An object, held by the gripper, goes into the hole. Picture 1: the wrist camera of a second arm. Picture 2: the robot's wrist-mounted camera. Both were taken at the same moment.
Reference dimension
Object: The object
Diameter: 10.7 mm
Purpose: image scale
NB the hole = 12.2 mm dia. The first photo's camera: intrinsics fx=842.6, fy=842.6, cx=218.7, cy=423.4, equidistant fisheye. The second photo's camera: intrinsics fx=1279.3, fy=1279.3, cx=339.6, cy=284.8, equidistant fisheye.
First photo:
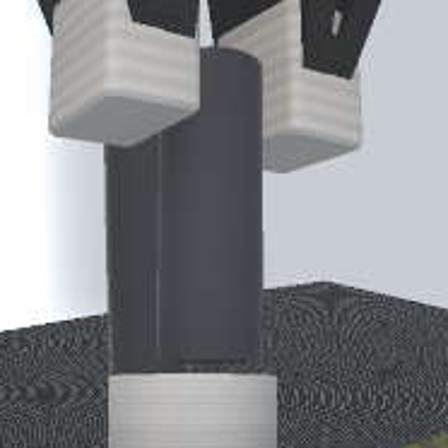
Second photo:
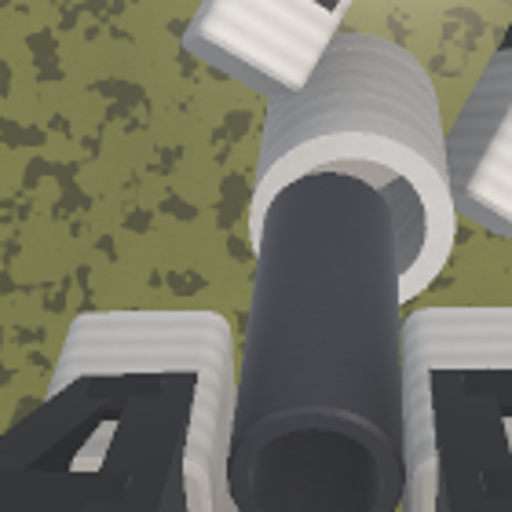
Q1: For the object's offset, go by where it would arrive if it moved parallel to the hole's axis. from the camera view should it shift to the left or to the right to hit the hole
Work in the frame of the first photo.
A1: to the left

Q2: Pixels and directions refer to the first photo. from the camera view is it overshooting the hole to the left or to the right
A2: to the right

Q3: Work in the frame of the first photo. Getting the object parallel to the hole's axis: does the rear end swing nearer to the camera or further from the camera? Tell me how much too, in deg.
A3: 0 degrees

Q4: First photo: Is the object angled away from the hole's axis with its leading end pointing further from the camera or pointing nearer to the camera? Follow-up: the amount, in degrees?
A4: 0 degrees
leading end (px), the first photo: (209, 361)
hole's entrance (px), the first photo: (192, 376)
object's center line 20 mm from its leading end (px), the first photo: (210, 167)
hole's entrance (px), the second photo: (352, 226)
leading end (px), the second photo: (329, 232)
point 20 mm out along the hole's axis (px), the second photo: (350, 363)
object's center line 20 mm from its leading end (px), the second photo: (321, 373)
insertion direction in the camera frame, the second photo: [0.01, -0.50, 0.87]
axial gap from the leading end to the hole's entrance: 1.5 mm
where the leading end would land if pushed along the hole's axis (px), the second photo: (329, 224)
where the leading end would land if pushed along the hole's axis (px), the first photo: (209, 376)

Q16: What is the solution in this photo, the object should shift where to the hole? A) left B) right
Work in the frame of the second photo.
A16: B
